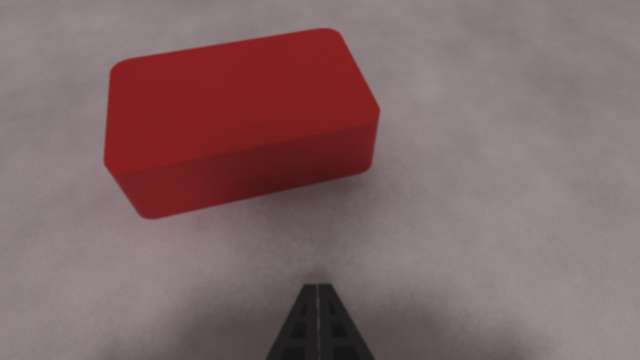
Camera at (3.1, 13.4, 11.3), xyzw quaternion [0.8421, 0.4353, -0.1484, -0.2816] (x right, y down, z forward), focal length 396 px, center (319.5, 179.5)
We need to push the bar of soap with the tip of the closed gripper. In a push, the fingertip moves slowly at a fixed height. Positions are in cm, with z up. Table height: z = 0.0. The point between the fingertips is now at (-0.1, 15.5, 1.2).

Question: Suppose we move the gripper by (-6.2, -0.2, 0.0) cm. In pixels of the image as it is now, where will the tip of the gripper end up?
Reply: (207, 155)

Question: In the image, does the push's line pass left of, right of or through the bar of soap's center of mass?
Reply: Left of it

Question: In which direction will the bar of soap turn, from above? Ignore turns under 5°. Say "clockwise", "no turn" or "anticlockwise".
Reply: clockwise

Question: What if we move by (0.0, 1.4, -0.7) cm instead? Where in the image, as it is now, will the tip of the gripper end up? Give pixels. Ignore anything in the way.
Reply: (357, 281)

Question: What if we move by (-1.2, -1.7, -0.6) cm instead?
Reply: (242, 308)

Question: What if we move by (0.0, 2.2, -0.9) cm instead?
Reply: (379, 267)
